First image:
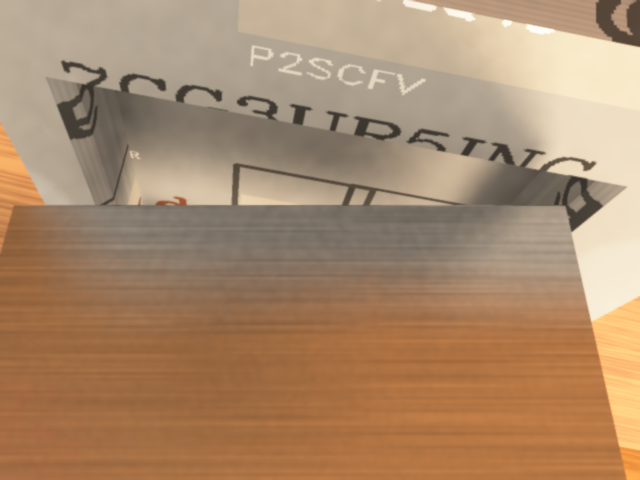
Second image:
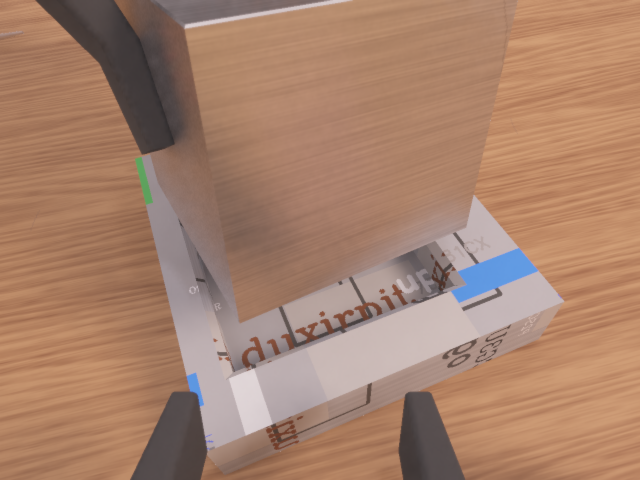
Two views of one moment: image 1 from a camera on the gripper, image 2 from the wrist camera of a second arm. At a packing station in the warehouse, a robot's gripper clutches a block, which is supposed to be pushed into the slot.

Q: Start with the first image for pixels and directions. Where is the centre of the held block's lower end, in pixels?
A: (297, 323)
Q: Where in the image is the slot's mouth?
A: (310, 241)
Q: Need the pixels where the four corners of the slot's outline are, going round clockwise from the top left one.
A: (68, 91), (601, 191), (445, 325), (131, 271)
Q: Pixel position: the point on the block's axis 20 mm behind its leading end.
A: (294, 465)
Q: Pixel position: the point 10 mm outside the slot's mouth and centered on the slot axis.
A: (300, 304)
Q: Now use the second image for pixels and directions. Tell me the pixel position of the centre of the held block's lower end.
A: (301, 204)
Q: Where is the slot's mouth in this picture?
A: (305, 235)
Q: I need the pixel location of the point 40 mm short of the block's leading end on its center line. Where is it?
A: (293, 47)
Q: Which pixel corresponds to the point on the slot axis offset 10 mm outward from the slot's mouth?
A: (302, 212)
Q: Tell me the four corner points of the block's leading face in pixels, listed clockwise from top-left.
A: (158, 183), (338, 132), (466, 228), (239, 324)
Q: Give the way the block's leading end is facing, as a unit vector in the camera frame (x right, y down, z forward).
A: [0.02, 0.77, 0.64]
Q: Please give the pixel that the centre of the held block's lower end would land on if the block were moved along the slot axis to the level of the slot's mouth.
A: (304, 235)
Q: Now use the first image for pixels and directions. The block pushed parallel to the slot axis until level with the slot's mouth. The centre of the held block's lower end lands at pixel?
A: (309, 240)
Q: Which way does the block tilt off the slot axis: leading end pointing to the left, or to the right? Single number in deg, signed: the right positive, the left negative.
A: -7
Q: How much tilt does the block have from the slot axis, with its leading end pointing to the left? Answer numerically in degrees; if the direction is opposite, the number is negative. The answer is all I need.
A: 7
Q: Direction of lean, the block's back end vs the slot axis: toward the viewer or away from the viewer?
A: toward
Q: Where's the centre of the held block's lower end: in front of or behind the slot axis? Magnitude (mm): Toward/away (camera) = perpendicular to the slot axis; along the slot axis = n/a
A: in front, 0.2 mm
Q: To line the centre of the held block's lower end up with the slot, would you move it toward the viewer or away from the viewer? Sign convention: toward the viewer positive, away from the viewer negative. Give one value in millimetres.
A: -0.2
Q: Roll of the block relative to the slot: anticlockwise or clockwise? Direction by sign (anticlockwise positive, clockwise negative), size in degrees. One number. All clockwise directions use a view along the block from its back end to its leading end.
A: 8
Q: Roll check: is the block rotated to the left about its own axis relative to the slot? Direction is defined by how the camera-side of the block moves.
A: yes
